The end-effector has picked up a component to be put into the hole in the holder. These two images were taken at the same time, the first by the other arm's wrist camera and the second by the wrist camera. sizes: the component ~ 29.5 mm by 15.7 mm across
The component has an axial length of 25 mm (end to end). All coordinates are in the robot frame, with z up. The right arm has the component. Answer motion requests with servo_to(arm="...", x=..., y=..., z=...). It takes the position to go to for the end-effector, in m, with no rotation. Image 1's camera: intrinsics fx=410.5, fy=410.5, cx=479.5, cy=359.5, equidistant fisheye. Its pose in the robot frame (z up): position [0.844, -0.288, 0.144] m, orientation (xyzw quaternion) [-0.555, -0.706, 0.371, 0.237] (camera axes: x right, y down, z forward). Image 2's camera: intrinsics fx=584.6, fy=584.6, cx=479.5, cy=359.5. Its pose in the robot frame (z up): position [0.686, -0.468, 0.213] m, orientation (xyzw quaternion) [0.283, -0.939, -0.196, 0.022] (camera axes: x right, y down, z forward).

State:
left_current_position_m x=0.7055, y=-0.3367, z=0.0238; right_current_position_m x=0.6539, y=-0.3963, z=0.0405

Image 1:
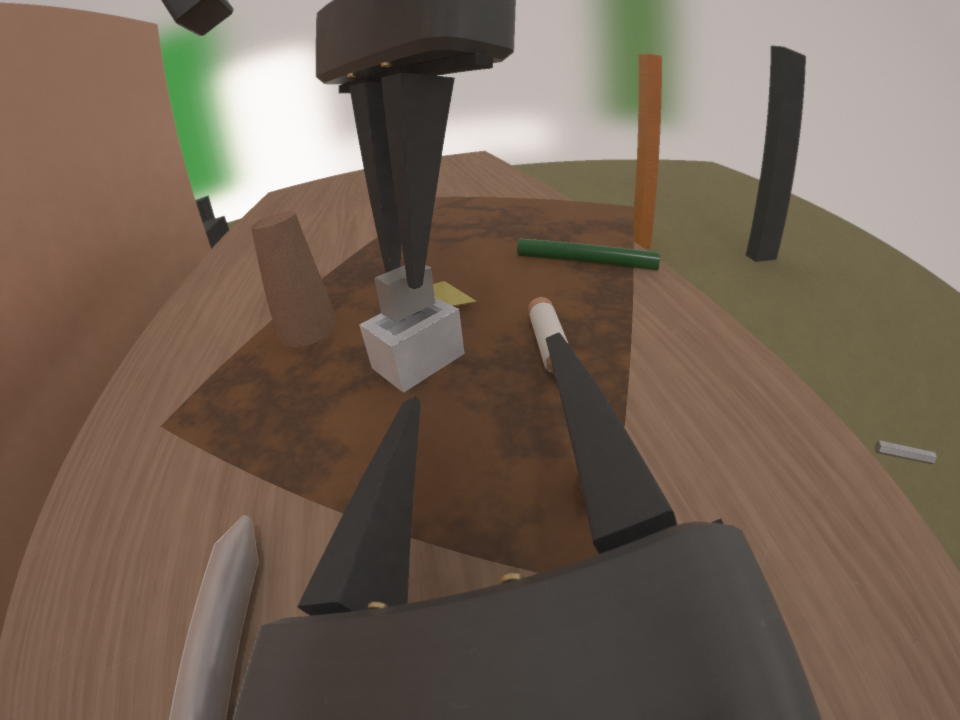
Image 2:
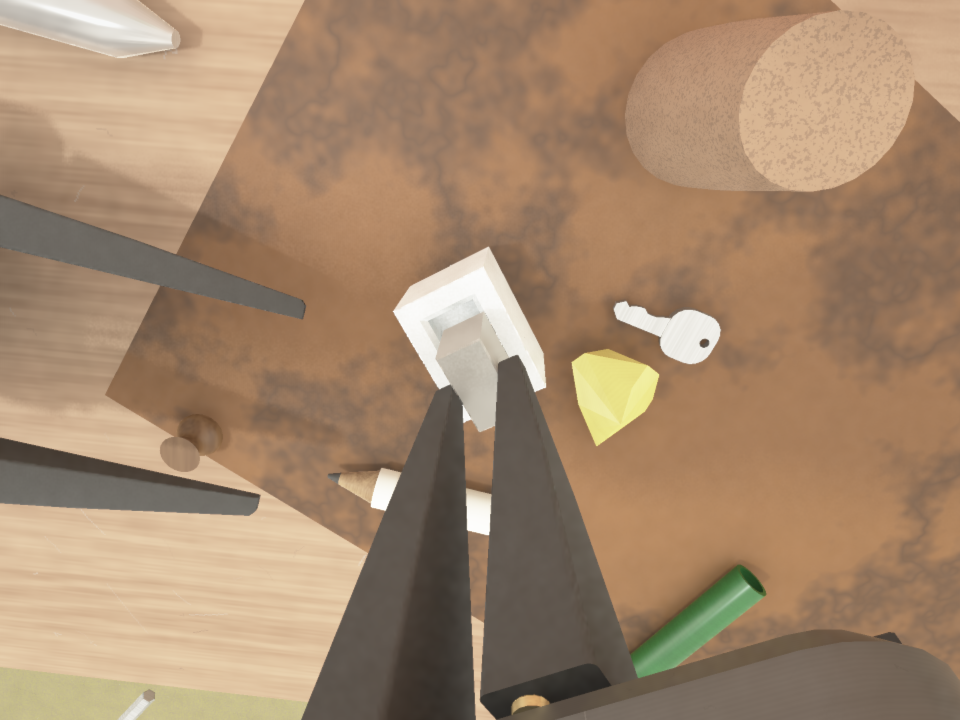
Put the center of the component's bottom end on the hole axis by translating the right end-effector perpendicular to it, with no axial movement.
servo_to(arm="right", x=0.6584, y=-0.3947, z=0.0405)
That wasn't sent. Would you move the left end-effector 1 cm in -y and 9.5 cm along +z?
servo_to(arm="left", x=0.7055, y=-0.3467, z=0.1188)
